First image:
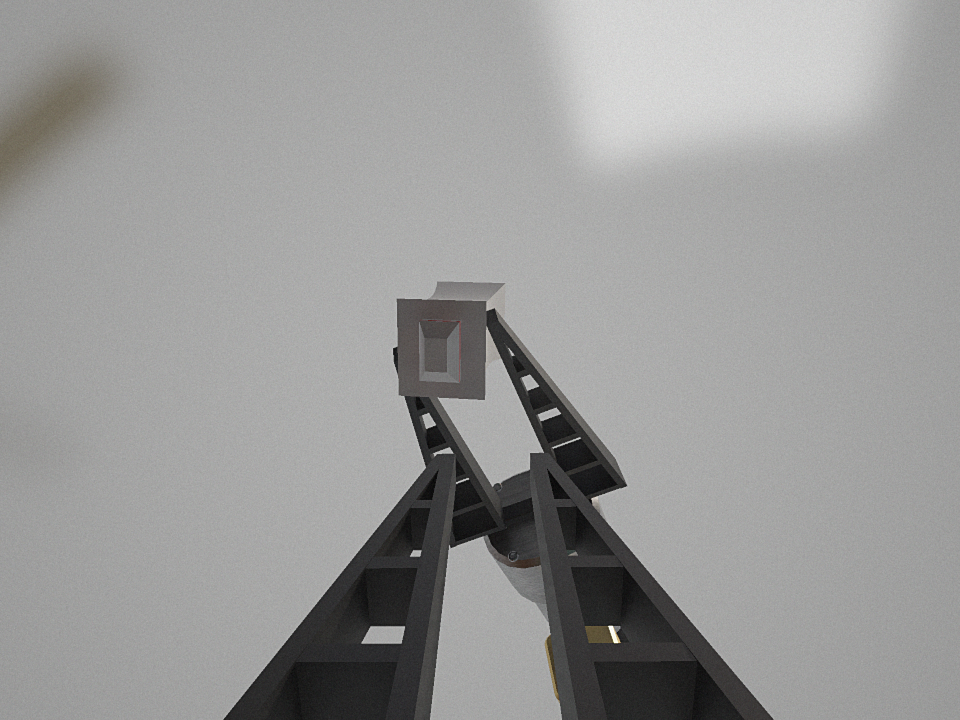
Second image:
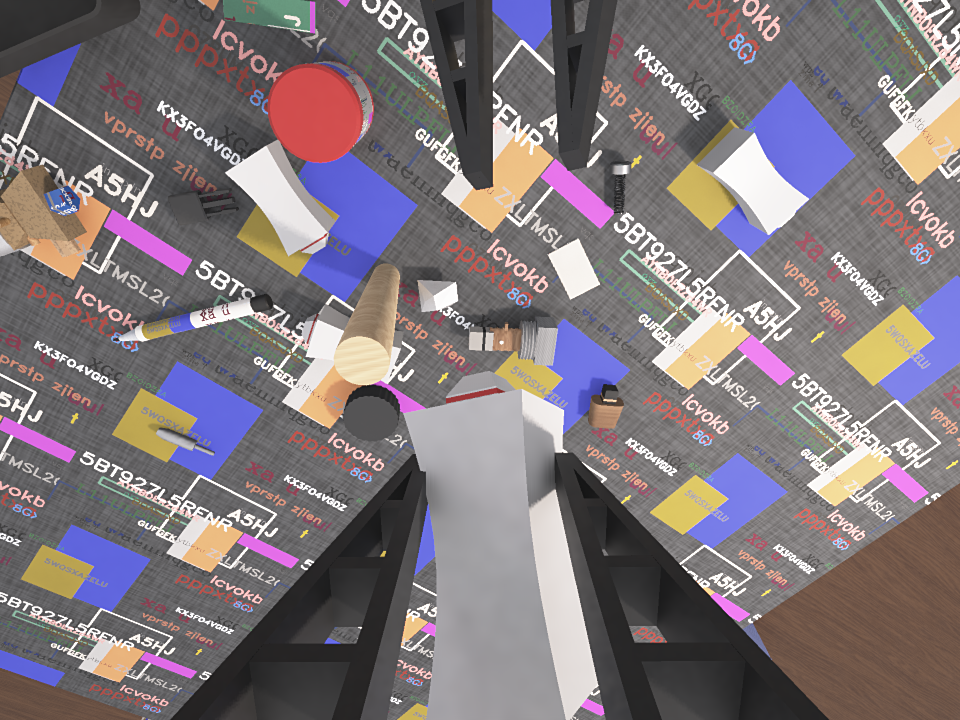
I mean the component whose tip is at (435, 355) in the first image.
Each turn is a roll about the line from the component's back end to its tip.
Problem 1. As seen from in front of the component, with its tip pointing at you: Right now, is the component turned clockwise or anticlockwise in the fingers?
clockwise
